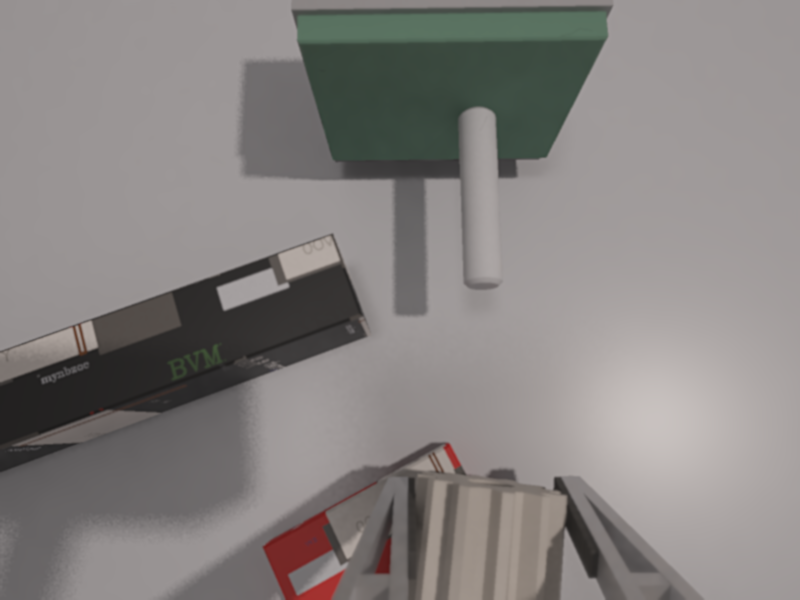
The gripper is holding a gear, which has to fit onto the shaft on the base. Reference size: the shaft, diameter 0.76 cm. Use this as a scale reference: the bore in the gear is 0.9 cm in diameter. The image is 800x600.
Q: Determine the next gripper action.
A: Tilt the gear's rear end 7 deg right, pivoting on its leading end. Shift the gear 5.6 mm toward the camera. Then push it straight on.
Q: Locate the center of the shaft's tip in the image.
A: [483, 286]
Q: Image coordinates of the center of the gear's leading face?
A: [490, 483]
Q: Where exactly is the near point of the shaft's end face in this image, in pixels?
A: [483, 282]
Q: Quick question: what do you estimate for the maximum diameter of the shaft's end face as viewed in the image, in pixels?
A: 31 px
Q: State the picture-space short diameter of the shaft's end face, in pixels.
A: 8 px
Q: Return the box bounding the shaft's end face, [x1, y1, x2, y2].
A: [467, 282, 498, 290]
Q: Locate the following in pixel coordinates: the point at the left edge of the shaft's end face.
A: [467, 287]
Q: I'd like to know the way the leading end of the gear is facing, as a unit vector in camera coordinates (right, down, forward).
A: [0.12, -0.97, 0.21]
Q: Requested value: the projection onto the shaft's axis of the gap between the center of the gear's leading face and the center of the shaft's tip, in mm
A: 36.9 mm
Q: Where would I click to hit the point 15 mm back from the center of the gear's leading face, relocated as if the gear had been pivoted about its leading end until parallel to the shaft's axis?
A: [494, 569]
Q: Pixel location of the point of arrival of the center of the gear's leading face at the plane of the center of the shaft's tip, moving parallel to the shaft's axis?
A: [483, 293]
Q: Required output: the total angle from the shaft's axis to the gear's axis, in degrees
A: 7 deg
